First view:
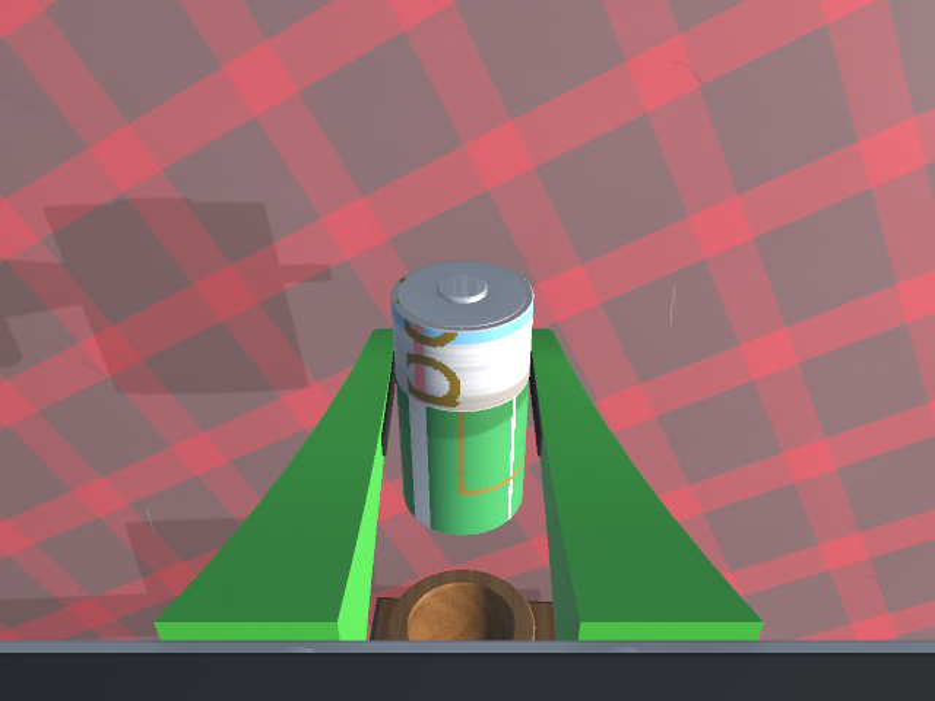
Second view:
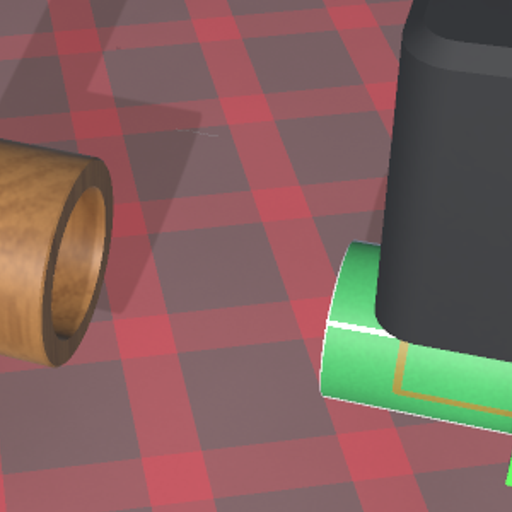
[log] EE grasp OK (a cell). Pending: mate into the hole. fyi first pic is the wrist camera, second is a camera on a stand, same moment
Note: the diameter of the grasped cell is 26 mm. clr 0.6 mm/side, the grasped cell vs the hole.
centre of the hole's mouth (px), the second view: (79, 264)
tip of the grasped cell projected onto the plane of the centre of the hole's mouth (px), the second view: (76, 261)
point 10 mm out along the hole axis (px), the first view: (460, 596)
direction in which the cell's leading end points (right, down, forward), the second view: [-0.94, -0.20, 0.28]
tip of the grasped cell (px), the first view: (463, 491)
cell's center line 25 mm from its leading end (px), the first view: (462, 400)
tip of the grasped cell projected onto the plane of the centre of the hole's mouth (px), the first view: (466, 629)
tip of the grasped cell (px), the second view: (337, 318)

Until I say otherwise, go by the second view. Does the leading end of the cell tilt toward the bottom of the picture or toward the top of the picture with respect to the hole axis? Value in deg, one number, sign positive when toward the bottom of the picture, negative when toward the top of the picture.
+2

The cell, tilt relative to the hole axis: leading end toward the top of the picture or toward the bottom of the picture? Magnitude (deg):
2 degrees down
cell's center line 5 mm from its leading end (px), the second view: (367, 324)

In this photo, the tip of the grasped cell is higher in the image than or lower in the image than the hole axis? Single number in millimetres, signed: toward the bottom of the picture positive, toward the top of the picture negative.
-0.3
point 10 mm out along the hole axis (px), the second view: (134, 276)
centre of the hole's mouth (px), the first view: (461, 624)

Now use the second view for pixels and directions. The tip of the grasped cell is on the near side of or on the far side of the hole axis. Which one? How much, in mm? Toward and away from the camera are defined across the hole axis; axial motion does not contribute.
2.0 mm to the near side

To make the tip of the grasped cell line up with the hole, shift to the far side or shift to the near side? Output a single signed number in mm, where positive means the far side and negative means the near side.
+2.0

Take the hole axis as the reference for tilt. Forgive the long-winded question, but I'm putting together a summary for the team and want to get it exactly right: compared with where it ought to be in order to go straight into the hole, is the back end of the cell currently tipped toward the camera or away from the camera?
Toward

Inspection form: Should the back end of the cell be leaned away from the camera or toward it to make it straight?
The back end should be leaned 3° away from the camera.

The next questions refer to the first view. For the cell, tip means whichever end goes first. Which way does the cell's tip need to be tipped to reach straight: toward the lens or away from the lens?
Toward the lens, by 3°.
